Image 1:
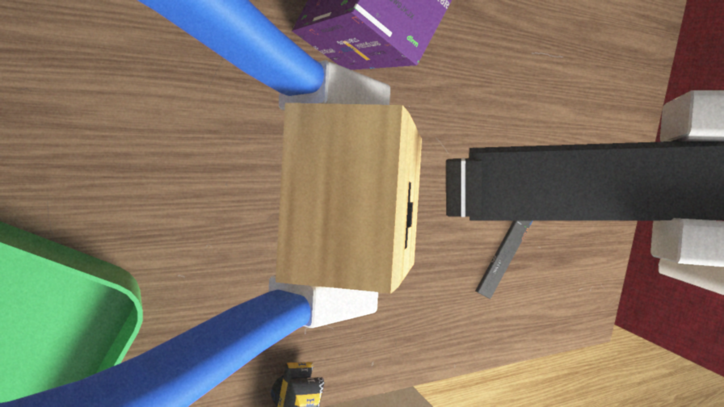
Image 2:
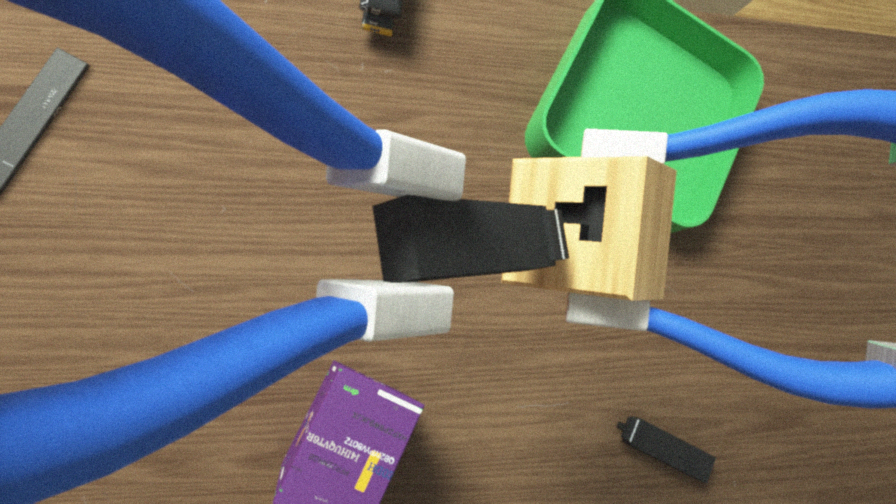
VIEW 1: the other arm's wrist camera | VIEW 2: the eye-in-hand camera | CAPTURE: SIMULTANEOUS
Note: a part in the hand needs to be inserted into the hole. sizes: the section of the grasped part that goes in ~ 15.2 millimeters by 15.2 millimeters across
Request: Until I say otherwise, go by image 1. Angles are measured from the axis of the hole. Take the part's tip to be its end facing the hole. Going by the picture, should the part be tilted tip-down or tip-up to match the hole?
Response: tip-up
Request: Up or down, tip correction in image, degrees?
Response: Up 4°
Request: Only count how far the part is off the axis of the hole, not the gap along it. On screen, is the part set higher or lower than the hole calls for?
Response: higher
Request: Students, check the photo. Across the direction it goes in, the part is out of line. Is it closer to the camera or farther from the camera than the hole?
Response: Farther
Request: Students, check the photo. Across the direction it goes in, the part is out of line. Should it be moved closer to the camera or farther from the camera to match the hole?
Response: Closer
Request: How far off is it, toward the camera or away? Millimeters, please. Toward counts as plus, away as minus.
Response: -6.1 mm
